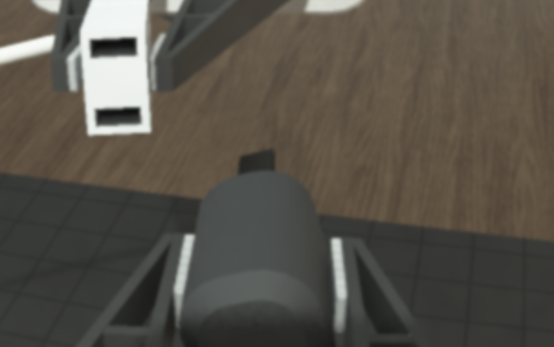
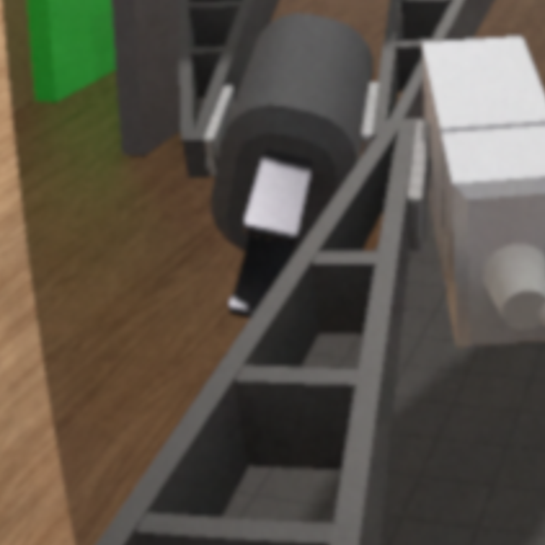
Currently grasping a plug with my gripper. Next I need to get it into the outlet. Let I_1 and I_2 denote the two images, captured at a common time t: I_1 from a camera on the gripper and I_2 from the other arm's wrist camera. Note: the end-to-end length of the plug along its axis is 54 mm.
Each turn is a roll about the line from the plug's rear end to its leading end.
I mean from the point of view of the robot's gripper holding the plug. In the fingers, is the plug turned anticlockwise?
yes
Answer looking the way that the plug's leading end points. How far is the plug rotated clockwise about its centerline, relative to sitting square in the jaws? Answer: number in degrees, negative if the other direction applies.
-16.2
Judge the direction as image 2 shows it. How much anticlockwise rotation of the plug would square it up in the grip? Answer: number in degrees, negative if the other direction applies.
16.2
